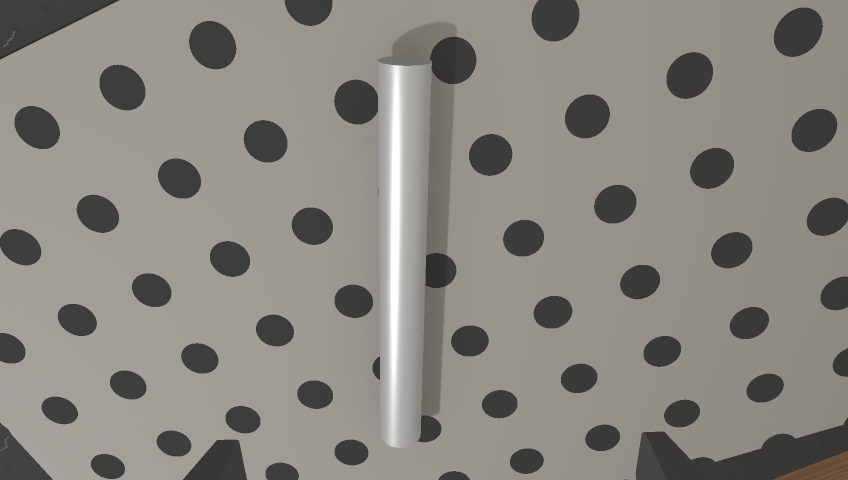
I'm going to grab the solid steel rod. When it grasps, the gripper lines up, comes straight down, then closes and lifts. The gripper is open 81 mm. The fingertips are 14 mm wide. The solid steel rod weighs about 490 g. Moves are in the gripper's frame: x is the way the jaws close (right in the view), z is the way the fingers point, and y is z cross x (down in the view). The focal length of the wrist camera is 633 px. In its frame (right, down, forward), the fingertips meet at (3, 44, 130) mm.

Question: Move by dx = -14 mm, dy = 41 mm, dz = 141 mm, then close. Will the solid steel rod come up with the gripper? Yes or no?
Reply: No

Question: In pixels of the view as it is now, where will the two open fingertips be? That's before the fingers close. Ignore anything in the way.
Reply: (311, 288) and (497, 284)
